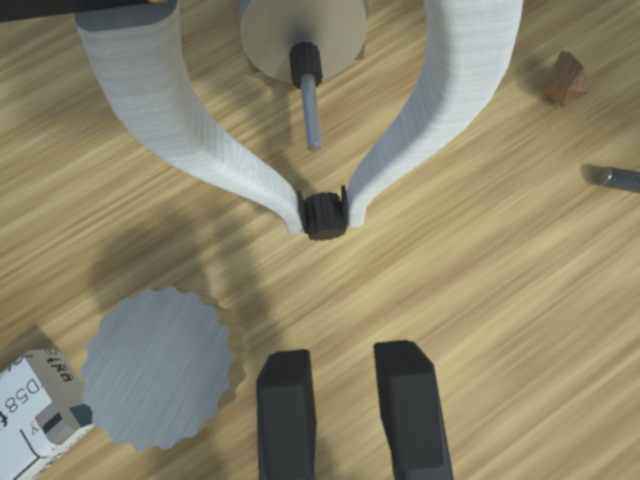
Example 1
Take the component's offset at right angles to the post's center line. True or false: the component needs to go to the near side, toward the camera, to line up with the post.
False
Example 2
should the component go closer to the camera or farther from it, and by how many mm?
farther from the camera, 8.2 mm
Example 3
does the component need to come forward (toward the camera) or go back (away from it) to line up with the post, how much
back, 8.2 mm
